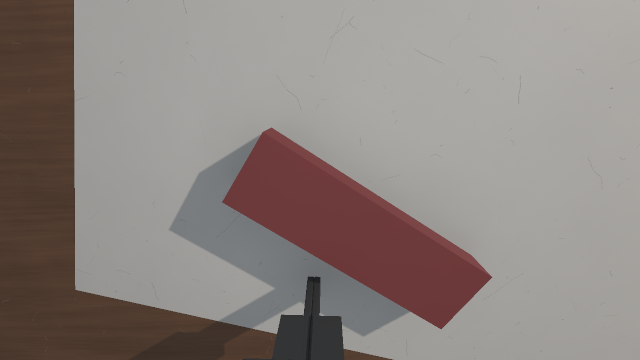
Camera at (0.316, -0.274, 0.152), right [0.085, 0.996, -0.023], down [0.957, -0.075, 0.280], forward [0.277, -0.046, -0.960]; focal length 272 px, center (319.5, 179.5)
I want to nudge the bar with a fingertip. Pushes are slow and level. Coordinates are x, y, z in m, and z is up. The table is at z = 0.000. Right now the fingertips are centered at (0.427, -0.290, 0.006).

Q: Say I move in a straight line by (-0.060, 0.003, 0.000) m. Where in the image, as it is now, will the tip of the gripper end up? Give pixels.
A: (309, 196)

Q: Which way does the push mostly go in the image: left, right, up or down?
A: up

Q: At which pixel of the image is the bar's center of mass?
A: (358, 231)

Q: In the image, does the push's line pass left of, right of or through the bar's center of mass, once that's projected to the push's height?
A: Left of it

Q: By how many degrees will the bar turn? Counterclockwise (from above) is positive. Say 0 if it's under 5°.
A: -22

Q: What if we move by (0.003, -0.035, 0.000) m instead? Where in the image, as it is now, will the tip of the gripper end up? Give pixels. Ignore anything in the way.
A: (259, 293)

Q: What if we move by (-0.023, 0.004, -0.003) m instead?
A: (317, 252)
